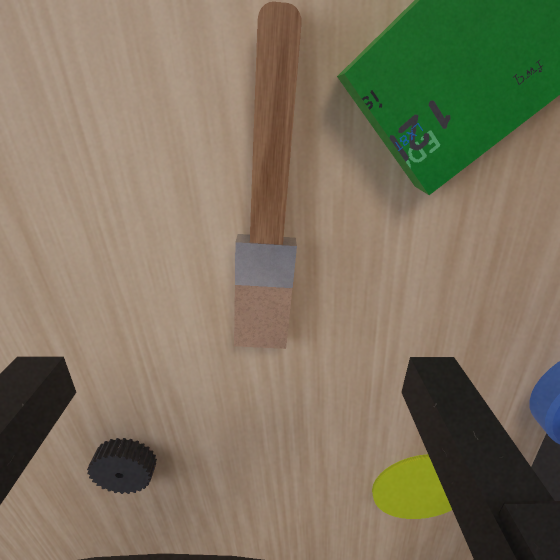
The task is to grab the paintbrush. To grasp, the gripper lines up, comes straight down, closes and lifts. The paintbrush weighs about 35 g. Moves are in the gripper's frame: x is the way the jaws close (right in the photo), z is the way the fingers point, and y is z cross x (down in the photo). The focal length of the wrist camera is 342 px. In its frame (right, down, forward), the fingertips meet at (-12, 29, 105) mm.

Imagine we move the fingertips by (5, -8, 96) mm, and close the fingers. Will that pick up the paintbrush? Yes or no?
Yes

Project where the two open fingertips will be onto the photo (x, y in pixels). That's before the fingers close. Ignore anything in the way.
(170, 236) and (357, 238)

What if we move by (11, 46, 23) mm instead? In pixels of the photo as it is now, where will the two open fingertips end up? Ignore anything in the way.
(154, 415) and (390, 415)

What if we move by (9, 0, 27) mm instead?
(135, 321) and (404, 322)

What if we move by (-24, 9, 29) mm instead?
(54, 336) and (314, 337)

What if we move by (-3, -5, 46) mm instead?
(120, 286) and (363, 287)

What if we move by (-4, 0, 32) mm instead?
(104, 315) and (367, 316)

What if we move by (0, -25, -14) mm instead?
(12, 333) and (442, 334)

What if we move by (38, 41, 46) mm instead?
(224, 369) and (433, 369)

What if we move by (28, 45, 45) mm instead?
(203, 378) and (413, 378)
